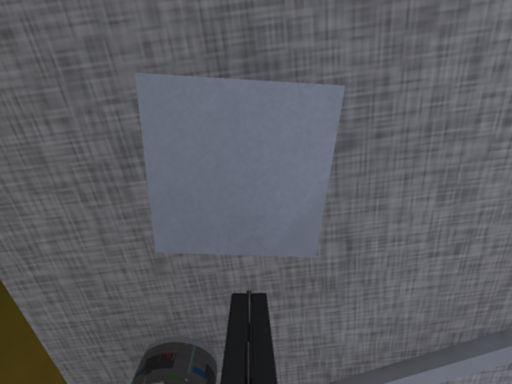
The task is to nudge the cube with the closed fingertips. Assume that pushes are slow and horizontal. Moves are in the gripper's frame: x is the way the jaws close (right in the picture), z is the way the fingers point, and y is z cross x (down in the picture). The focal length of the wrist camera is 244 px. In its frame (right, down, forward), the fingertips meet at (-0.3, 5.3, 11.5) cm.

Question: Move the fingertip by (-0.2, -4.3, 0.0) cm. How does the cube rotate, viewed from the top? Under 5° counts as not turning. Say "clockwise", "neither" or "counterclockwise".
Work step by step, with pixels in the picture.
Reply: The push goes from (249, 303) to (244, 224).
In the picture, it goes mostly up.
The center of mass is at (241, 157). Projected to the push's height, it's at (239, 174).
The push's line passes through the center of mass.
Pushing up, through the center of mass, slides it with almost no turn.
Answer: neither
